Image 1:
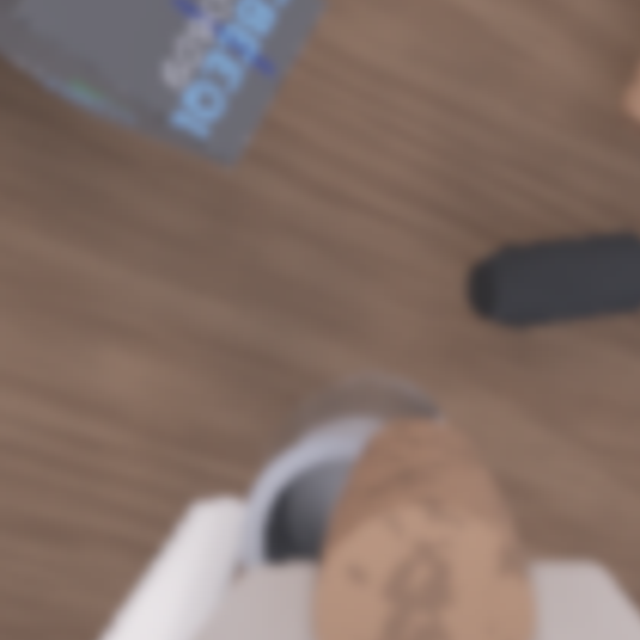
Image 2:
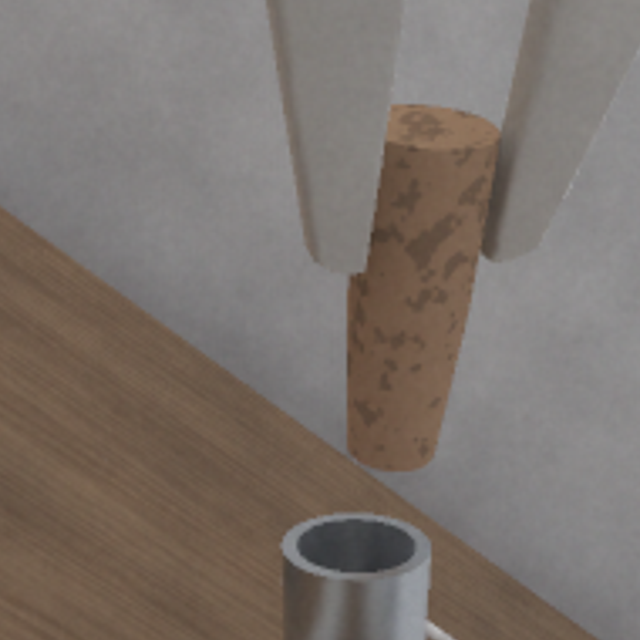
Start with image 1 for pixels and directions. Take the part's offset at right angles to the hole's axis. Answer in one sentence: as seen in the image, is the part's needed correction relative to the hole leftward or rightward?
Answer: Its needed correction is leftward.
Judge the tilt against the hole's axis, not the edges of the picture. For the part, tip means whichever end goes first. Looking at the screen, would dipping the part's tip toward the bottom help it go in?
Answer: Yes
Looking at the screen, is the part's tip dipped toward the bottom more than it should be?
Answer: No
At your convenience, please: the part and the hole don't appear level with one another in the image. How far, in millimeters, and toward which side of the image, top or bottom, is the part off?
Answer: Toward the top, 5.8 mm
